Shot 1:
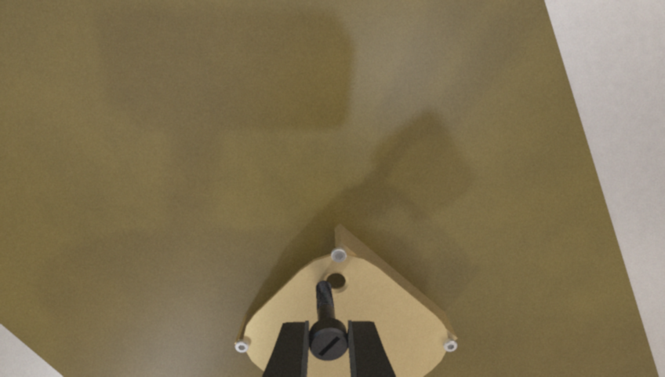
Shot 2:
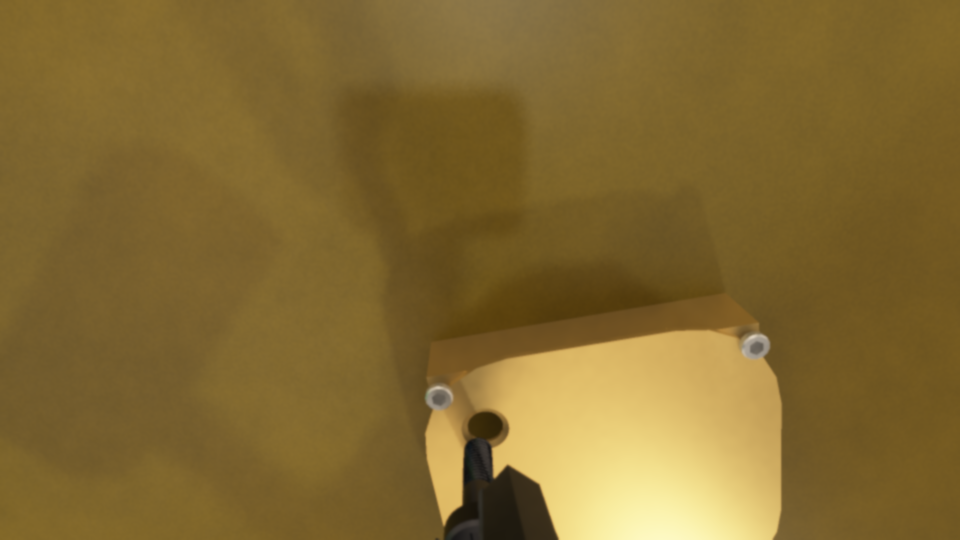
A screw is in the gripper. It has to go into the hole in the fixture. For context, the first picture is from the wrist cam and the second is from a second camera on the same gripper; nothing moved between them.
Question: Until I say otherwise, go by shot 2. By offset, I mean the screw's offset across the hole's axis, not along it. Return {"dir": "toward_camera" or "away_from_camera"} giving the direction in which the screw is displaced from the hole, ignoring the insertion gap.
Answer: {"dir": "away_from_camera"}
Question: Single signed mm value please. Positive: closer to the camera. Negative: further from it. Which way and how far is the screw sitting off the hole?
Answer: -4.7
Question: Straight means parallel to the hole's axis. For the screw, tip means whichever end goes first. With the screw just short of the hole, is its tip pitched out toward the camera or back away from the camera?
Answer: Back away from the camera
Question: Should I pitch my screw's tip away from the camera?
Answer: No.
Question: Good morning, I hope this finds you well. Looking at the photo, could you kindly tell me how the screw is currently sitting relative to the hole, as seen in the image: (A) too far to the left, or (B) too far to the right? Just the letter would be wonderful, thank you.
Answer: A
